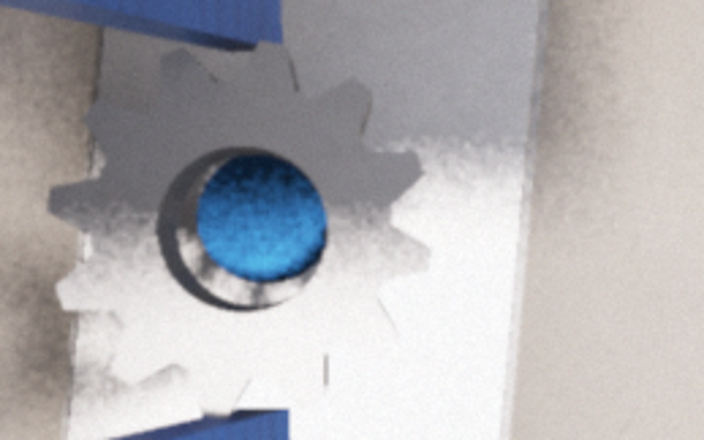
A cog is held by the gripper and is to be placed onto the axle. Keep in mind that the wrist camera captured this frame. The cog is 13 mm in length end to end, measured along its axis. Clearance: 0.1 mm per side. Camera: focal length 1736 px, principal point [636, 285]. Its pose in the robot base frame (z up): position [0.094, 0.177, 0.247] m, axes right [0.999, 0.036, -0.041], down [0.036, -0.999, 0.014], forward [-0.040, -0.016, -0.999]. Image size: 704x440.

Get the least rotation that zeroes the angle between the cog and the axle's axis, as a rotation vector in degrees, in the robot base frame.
[0, 0, 0]
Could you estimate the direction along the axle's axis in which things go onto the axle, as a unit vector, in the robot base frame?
[-0.19, 0.01, -0.98]
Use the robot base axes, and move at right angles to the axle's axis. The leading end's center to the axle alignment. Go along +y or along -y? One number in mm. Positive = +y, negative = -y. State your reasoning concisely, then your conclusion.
Move right ≈ 0.1 mm, along [0.98, 0.04, -0.19]
Move down in the image ≈ -1.1 mm, along [0.04, -1.00, -0.02]
y: 0.1 × 0.04 + -1.1 × -1.0 = 1.1 mm
Answer: 1.1
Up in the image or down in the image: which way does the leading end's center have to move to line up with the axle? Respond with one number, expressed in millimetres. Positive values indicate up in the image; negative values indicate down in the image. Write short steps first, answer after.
Leading end at [255, 229], axle at [266, 217]
Gap along the axis ≈ 12.6 mm
Pushed straight on, it lands at [265, 229]
Its miss has a component of 12.5 px down in the image
Scale that way ≈ 11.89 px/mm
Offset = 12.5 / 11.89 = 1.1 mm
Answer: 1.1
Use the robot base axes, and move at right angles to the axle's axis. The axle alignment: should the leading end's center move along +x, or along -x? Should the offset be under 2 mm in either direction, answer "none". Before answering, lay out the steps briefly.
Move right ≈ 0.1 mm, along [0.98, 0.04, -0.19]
Move down in the image ≈ -1.1 mm, along [0.04, -1.00, -0.02]
x: 0.1 × 0.98 + -1.1 × 0.04 = 0.1 mm
Answer: none
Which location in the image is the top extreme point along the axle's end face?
[265, 149]
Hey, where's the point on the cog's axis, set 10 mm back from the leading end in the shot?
[246, 229]
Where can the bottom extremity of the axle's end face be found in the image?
[266, 284]
